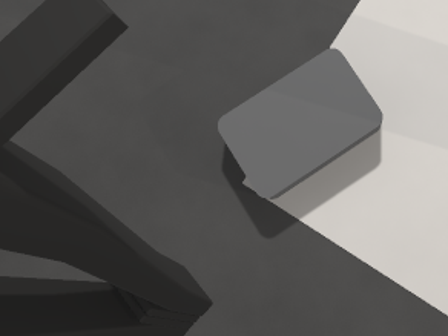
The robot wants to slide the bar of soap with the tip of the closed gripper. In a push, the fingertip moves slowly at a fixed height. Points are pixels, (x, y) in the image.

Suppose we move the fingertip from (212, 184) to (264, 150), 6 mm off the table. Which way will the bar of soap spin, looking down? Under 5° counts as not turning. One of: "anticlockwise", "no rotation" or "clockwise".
no rotation
